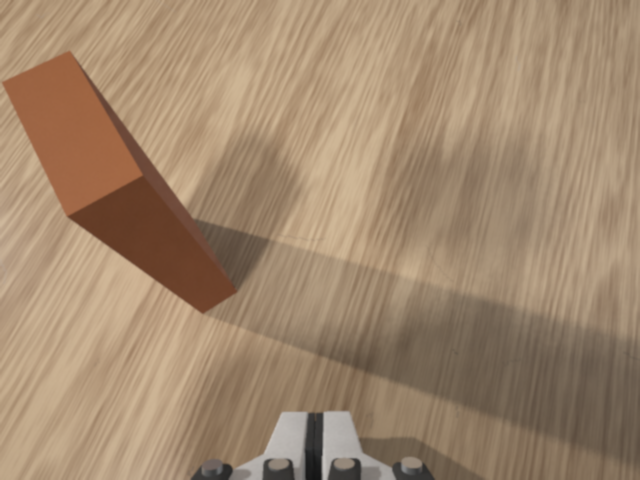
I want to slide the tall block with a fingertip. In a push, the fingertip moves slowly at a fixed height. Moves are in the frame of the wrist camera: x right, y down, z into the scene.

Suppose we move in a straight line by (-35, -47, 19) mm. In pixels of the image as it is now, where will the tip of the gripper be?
(217, 288)

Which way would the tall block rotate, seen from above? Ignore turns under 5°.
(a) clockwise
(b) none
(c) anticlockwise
b

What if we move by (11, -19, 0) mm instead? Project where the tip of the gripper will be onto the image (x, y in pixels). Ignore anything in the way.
(351, 384)

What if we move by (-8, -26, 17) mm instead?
(292, 347)
